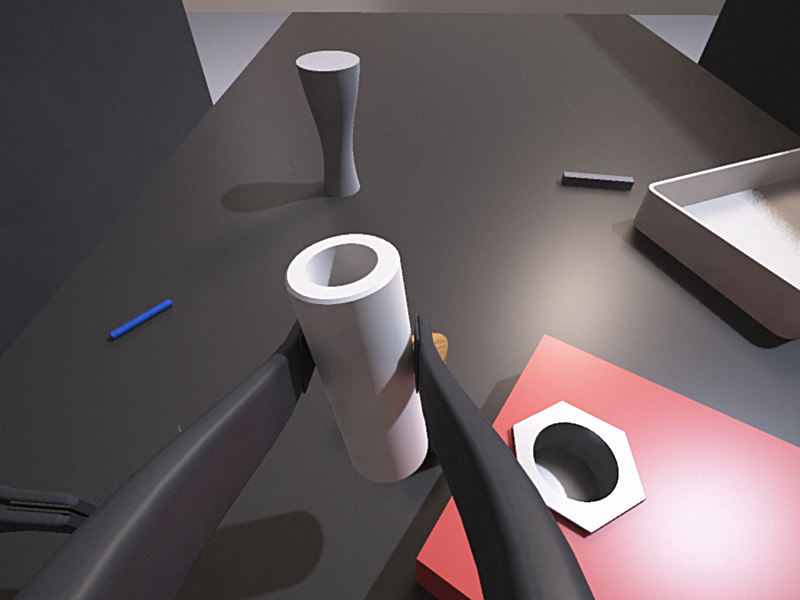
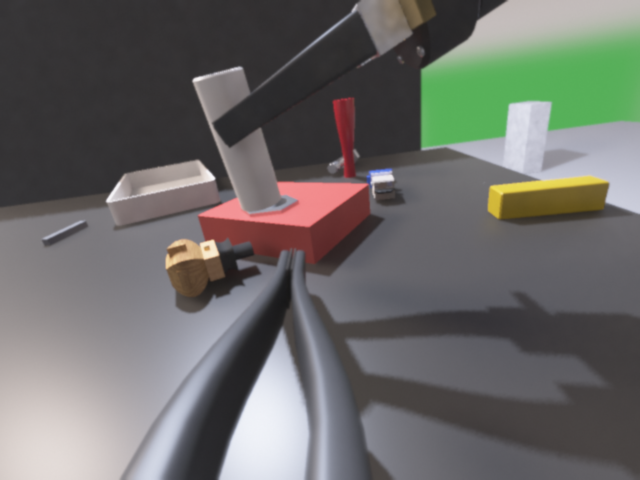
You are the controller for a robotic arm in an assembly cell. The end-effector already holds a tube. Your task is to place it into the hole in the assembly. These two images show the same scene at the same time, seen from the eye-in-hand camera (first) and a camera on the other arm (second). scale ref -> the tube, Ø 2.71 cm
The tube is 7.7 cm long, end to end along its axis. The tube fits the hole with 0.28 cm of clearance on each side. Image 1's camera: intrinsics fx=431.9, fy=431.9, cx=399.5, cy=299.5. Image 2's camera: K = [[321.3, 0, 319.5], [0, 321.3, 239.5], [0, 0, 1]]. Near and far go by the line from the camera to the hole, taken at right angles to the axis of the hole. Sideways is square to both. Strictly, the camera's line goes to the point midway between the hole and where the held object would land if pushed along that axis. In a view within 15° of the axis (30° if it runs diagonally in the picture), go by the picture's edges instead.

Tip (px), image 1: [388, 444]
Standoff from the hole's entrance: 23 mm
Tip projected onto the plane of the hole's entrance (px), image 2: [268, 233]

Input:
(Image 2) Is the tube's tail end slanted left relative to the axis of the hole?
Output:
Yes

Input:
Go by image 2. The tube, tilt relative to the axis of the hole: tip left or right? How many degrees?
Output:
Right, 6 deg
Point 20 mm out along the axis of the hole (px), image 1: [591, 434]
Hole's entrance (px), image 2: [269, 203]
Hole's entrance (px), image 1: [575, 459]
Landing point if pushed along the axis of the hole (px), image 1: [389, 472]
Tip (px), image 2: [261, 201]

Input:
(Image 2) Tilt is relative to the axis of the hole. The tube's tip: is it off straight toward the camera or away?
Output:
Away, by 6°.

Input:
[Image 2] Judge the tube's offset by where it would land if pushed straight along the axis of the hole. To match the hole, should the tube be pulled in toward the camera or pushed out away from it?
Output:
Pushed out

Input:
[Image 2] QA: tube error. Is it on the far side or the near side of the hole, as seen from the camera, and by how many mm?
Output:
Near side, 73 mm
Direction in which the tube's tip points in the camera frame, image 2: [0.21, 0.83, 0.51]
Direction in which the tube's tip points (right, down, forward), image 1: [0.13, 0.76, 0.64]
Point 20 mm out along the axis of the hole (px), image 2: [264, 181]

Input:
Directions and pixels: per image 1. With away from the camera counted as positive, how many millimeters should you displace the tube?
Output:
34 mm
